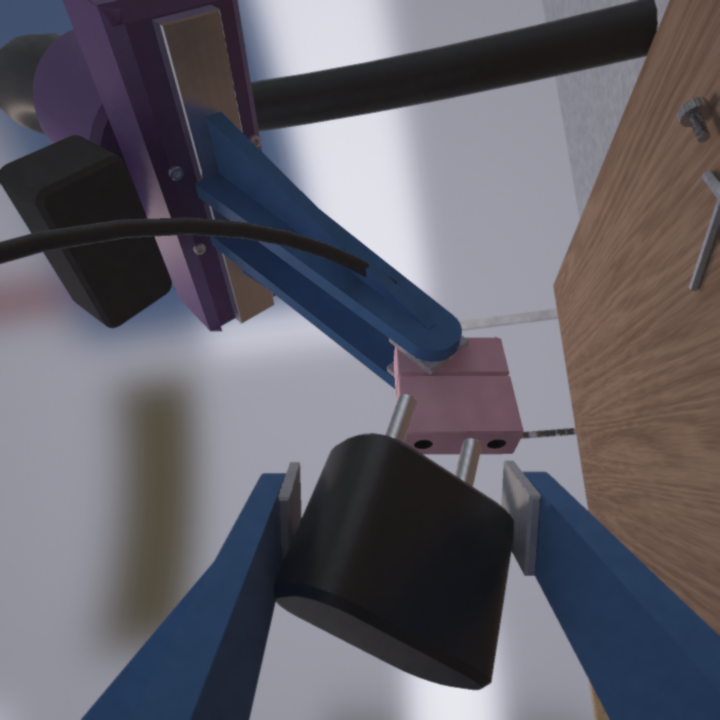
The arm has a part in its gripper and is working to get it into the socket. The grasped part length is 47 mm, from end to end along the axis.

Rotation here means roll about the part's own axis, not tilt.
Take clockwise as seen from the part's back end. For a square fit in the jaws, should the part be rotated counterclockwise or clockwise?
Counterclockwise

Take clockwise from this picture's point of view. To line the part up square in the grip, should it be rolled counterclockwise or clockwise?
Counterclockwise

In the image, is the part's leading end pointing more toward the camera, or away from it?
Away
